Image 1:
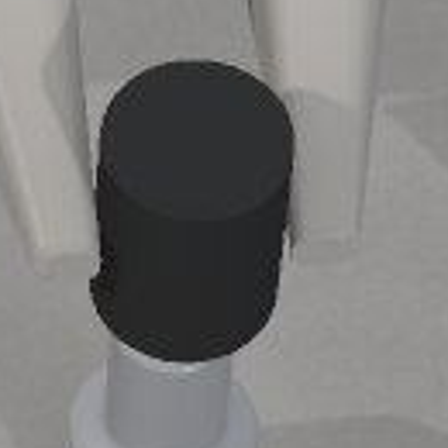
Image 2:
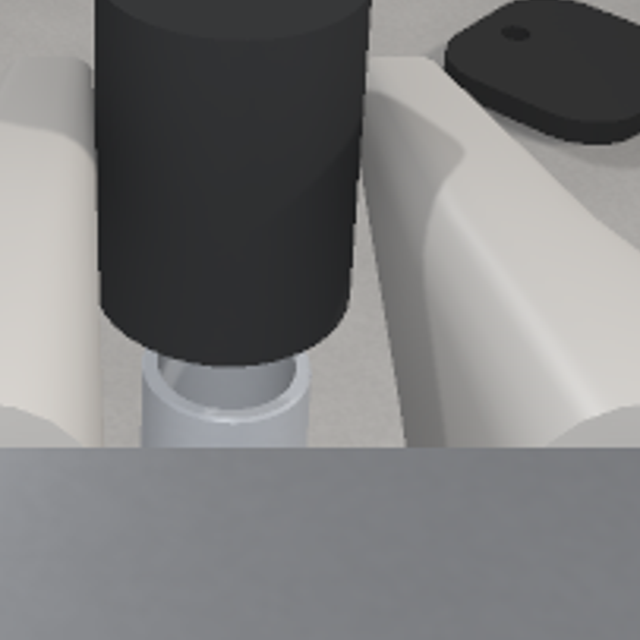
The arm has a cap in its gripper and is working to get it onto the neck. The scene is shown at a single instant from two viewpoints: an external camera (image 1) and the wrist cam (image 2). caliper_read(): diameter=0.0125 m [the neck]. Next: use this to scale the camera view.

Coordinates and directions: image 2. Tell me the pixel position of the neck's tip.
(226, 362)
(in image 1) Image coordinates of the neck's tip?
(173, 318)
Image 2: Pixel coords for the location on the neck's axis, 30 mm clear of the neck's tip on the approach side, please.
(241, 5)
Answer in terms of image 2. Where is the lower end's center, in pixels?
(221, 286)
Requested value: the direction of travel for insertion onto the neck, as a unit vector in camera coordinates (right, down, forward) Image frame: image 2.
[0.00, 0.90, 0.43]
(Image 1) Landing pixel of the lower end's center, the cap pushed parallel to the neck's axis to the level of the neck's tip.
(180, 321)
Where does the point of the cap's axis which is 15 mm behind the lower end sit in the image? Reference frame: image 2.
(227, 108)
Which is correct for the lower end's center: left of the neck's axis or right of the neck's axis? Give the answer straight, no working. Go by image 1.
Right
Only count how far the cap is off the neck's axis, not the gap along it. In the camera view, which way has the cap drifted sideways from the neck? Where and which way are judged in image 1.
To the right
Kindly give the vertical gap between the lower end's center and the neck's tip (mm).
6.7 mm
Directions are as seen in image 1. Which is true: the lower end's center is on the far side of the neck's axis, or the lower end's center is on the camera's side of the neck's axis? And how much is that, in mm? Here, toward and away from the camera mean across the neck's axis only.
Camera's side, 0.2 mm
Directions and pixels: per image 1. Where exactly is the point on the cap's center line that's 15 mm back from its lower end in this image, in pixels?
(191, 201)
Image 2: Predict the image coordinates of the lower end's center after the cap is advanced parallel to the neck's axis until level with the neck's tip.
(218, 360)
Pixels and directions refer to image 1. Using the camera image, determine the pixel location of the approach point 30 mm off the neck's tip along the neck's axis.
(189, 151)
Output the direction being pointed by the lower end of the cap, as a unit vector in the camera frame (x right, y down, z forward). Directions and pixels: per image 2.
[0.00, 0.91, 0.42]
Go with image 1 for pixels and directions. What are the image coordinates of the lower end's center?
(183, 284)
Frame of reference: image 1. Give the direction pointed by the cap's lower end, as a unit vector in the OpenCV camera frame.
[0.05, 0.54, 0.84]
